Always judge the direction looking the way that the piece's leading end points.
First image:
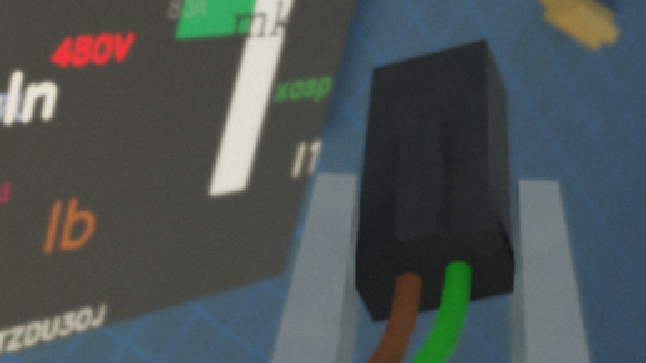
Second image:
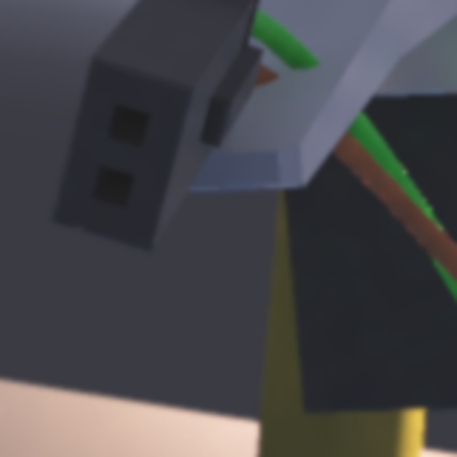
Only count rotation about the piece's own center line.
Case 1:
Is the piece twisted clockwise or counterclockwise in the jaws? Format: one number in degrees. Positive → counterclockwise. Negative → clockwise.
20

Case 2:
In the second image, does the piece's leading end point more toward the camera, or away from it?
Toward

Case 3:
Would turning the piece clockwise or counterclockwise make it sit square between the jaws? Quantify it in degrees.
20° clockwise

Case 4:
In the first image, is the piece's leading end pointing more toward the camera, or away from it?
Away
